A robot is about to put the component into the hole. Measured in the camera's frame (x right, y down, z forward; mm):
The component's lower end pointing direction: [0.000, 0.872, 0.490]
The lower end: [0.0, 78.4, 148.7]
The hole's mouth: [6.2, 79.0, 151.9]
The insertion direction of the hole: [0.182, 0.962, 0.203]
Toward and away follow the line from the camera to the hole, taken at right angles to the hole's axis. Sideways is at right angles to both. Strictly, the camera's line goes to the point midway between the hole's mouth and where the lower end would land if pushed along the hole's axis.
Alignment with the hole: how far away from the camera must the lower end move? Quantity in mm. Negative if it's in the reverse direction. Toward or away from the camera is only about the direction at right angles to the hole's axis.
2.2
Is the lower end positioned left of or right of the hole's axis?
left
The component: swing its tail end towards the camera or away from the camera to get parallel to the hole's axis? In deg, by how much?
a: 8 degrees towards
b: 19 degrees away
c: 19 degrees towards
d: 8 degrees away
b
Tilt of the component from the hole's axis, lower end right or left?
left
